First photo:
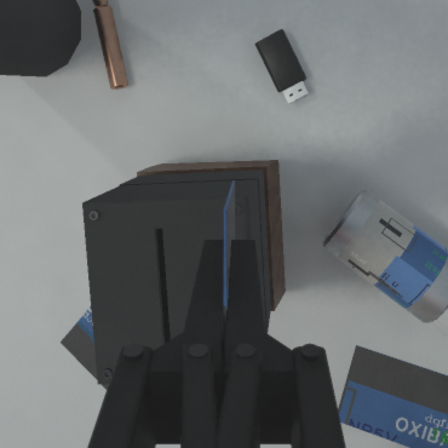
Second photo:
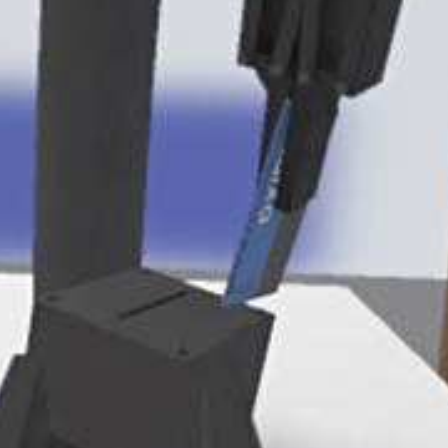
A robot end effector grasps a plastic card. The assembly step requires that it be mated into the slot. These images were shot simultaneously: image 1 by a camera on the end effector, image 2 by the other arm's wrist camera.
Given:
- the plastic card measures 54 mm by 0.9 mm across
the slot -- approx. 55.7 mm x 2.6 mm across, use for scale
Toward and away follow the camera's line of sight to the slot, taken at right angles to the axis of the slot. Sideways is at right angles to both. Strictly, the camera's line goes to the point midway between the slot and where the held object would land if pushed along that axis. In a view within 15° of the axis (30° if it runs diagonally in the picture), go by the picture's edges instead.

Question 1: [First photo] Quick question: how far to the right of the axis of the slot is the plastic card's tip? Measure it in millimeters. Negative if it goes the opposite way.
15.0

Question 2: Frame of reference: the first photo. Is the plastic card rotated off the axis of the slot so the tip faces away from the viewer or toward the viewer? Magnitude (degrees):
5 deg away

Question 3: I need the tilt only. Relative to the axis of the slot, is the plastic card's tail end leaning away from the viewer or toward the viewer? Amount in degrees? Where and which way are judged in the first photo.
5 deg toward

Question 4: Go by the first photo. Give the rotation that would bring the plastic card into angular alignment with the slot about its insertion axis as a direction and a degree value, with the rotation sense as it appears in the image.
anticlockwise 3 deg

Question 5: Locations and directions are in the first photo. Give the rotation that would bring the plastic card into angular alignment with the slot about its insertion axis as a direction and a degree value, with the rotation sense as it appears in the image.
anticlockwise 3 deg

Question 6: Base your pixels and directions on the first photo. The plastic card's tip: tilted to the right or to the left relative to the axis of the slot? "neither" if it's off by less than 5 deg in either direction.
neither

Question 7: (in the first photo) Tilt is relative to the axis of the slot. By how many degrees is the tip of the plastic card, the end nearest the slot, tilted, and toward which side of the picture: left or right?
3° to the left

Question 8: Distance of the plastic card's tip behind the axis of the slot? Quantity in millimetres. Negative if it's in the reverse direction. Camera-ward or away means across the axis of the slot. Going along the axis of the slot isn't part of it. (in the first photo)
-36.3

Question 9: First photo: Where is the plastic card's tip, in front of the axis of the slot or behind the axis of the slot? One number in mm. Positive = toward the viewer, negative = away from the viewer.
36.3
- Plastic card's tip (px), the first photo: [233, 245]
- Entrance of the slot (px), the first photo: [163, 292]
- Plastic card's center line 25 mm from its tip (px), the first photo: [232, 259]
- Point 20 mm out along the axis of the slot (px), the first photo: [151, 308]
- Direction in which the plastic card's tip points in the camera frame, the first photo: [0.00, -0.05, 1.00]
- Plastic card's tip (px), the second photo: [249, 301]
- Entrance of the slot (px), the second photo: [156, 303]
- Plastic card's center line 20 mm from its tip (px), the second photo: [263, 258]
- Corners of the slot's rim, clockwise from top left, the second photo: [116, 316], [185, 290], [190, 292], [122, 318]
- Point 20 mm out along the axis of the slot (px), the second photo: [164, 259]
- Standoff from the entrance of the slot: 7.8 mm
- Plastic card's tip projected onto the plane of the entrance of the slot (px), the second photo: [245, 318]
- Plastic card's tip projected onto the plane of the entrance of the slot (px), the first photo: [236, 241]

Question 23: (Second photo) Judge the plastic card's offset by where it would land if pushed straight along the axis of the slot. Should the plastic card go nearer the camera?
Yes

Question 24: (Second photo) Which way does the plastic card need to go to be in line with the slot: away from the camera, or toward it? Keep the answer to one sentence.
It needs to go toward the camera.
